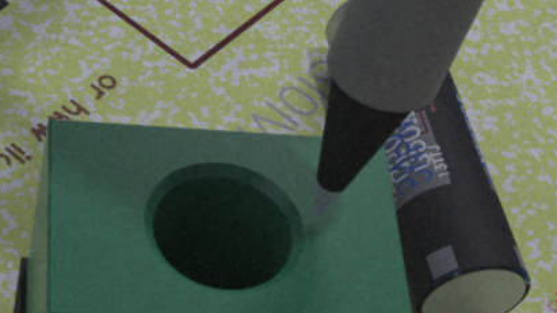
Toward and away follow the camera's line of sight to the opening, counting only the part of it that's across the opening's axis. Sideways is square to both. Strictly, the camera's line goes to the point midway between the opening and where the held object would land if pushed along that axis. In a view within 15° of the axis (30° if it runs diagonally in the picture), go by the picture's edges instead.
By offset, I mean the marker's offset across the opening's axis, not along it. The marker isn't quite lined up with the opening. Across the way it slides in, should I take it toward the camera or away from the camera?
toward
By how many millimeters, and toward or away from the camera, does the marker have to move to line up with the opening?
6.3 mm toward the camera.
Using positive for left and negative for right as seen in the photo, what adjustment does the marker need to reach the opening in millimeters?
+11.2 mm
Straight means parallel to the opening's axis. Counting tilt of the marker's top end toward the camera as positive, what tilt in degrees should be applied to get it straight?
4.3°
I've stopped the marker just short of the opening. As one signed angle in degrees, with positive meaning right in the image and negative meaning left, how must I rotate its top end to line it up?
-2.4°
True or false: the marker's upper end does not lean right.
false
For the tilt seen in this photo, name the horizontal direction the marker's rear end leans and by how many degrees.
Right, 2.4°
